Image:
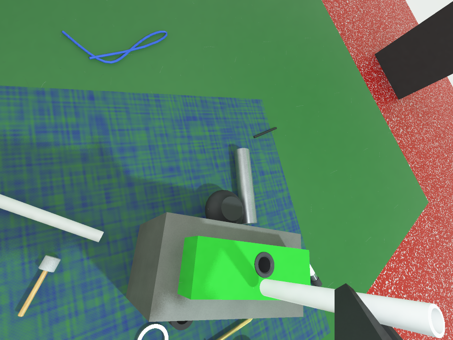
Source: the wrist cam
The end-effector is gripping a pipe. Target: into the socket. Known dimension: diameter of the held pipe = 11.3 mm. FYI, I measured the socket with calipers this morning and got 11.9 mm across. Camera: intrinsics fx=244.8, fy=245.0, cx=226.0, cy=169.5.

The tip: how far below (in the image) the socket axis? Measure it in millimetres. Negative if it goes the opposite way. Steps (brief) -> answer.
Tip at [266, 287], socket at [265, 264]
Gap along the axis ≈ 8.8 mm
Pushed straight in, it lands at [258, 286]
Its miss has a component of 22.0 px toward the bottom of the picture
Scale that way ≈ 1.4 px/mm
Offset = 22.0 / 1.4 = 15.7 mm
Final answer: +15.7

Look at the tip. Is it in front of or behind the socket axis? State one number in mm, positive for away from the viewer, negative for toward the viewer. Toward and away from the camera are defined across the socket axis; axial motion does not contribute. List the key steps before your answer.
Tip at [266, 287], socket at [265, 264]
Gap along the axis ≈ 8.8 mm
Pushed straight in, it lands at [258, 286]
Its miss has a component of 5.2 px toward the viewer
Scale that way ≈ 1.05 px/mm
Offset = 5.2 / 1.05 = 5.0 mm
Final answer: -5.0

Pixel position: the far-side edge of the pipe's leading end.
[272, 288]

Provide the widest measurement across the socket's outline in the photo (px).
16 px

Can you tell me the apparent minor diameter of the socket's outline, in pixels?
12 px

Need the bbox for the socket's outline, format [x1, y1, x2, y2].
[259, 256, 271, 272]

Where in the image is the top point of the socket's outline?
[265, 256]

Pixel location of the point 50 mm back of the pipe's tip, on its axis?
[321, 298]

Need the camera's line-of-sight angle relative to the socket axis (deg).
38°

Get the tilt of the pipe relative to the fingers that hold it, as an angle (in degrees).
53°

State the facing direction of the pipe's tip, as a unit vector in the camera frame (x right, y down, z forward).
[-0.49, 0.28, 0.83]

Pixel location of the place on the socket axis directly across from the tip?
[272, 265]

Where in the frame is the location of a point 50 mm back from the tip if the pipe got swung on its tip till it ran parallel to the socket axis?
[321, 298]
